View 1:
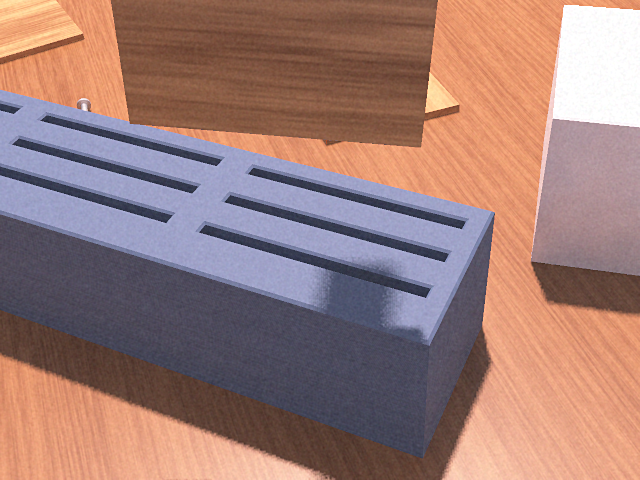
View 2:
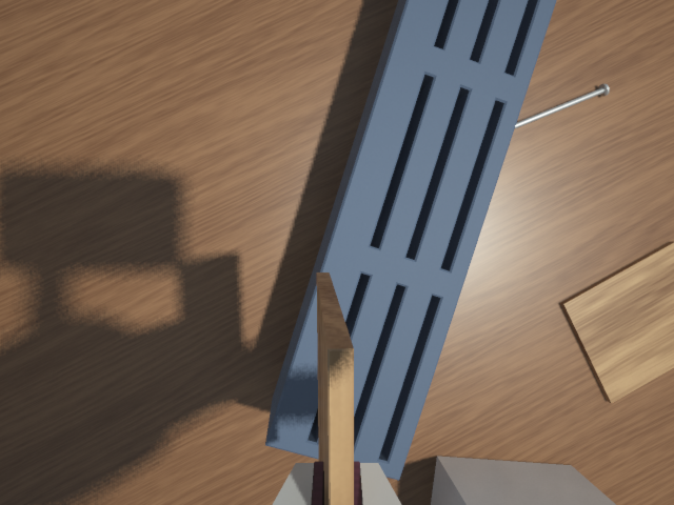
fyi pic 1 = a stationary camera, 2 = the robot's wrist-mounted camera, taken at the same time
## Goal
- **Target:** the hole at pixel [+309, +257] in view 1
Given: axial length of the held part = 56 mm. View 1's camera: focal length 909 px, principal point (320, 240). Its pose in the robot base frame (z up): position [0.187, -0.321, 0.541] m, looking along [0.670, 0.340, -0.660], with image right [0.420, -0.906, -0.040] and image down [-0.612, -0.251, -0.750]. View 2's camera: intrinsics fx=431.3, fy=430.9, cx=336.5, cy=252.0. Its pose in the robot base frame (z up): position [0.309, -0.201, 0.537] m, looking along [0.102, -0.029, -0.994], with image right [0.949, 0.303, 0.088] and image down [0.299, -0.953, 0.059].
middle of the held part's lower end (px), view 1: (274, 132)
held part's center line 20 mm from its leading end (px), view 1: (273, 50)
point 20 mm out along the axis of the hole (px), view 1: (305, 195)
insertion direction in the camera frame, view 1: [0.04, 0.75, 0.66]
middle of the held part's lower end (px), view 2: (324, 394)
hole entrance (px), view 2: (338, 358)
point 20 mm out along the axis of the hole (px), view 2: (344, 378)
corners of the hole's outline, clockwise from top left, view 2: (361, 273), (370, 276), (316, 443), (307, 440)
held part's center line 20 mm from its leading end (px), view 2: (327, 436)
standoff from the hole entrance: 43.4 mm
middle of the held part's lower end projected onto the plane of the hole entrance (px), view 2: (316, 347)
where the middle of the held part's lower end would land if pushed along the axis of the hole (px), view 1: (287, 278)
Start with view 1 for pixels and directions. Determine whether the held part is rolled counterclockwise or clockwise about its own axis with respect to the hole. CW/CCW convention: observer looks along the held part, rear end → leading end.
counterclockwise
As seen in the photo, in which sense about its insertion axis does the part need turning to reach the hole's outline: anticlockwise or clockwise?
clockwise
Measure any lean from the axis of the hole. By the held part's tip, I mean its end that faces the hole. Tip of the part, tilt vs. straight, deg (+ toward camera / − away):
-2°
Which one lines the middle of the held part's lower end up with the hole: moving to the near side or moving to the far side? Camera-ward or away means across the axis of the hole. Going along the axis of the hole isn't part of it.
far side
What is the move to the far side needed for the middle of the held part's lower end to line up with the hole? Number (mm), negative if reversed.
6.8
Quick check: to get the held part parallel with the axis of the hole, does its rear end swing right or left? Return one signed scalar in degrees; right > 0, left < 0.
-3
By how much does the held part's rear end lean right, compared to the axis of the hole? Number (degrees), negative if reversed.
3
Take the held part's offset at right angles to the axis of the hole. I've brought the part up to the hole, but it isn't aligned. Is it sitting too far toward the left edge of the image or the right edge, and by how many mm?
The left edge, 5.9 mm
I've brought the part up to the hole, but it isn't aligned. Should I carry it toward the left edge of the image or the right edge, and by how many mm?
The right edge, 5.9 mm
